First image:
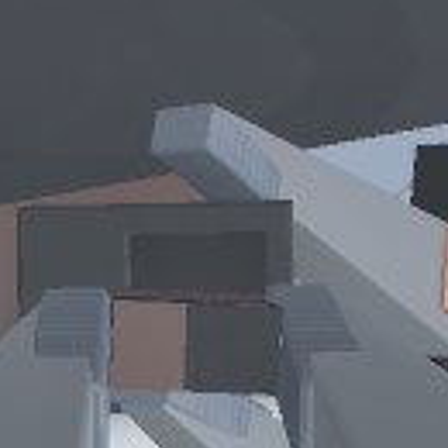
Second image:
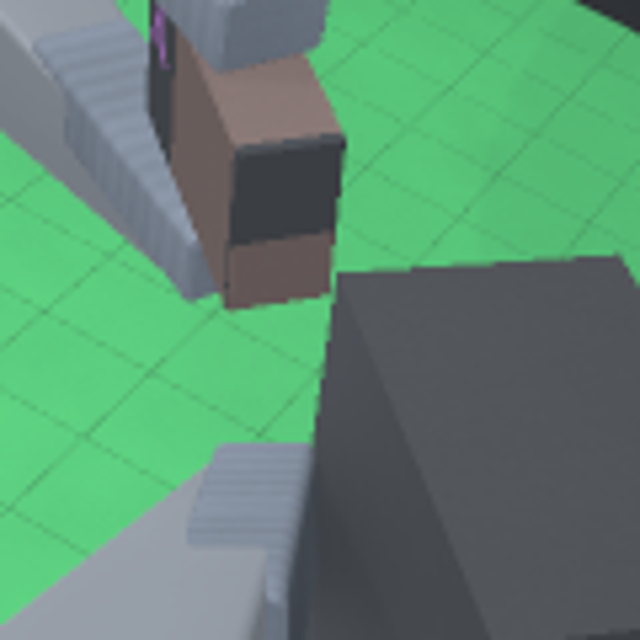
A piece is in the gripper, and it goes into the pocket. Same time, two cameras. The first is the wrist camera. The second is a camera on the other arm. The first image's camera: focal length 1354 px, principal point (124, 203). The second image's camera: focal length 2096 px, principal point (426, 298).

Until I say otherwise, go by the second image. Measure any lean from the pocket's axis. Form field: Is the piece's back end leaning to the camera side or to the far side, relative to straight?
The back end leans 7° to the camera side.
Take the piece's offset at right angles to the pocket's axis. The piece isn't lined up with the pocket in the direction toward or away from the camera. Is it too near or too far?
Too near
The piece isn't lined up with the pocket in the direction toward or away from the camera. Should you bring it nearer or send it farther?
Farther
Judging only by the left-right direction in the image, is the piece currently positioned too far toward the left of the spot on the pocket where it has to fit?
Yes
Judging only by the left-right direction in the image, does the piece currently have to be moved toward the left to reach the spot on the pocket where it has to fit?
No
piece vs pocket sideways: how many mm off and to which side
7.1 mm, left
